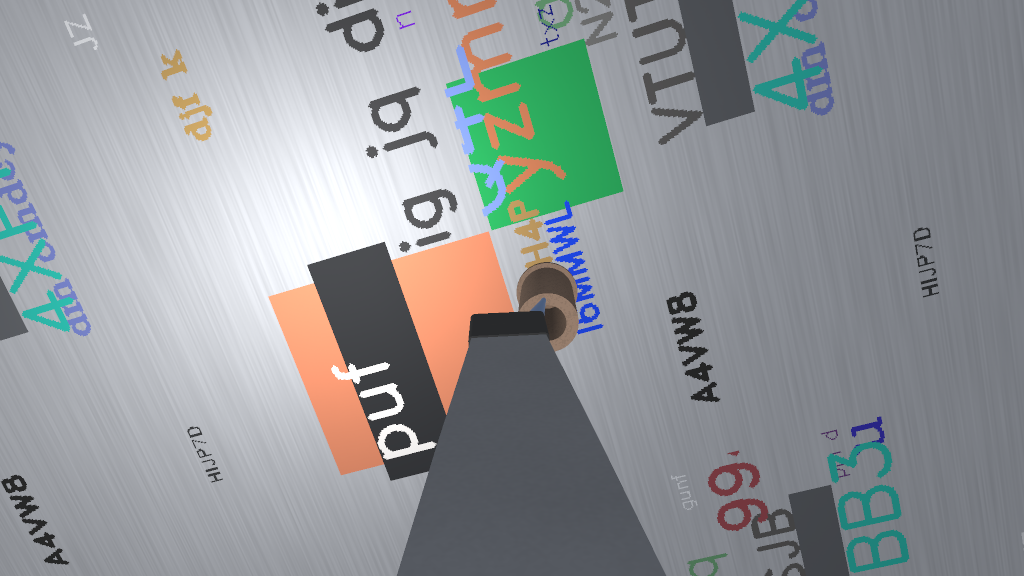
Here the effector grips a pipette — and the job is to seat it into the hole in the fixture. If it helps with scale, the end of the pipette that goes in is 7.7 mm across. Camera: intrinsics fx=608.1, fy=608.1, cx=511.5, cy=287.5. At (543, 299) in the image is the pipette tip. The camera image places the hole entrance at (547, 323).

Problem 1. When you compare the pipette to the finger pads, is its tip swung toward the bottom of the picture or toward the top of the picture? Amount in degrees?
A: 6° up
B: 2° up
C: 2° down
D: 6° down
D
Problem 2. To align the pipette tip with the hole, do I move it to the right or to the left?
Right
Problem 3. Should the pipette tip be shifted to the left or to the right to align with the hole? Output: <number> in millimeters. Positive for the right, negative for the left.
1.3
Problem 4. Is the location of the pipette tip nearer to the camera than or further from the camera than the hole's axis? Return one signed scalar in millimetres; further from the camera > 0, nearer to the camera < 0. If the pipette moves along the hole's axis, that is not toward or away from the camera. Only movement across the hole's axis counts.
-11.4
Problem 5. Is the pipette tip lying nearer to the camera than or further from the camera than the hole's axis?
Nearer
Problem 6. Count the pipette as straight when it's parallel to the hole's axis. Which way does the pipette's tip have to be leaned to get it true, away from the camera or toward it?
Toward
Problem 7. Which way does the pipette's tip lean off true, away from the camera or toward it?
Away
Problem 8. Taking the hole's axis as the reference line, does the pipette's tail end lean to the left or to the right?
Left
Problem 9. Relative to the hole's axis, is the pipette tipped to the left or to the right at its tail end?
Left
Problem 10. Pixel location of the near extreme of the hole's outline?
(547, 305)
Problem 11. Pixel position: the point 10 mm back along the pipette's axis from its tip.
(540, 306)
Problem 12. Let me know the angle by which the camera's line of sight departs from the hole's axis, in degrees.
17°
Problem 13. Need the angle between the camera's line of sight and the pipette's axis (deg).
13°
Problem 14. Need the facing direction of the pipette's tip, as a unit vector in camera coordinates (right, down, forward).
[0.15, -0.19, 0.97]
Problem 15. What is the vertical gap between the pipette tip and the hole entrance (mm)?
9.2 mm
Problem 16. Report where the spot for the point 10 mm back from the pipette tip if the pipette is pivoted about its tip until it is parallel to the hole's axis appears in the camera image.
(543, 307)
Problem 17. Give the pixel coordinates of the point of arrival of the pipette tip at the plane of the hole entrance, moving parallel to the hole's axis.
(543, 293)
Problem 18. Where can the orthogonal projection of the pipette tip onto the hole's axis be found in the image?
(547, 330)
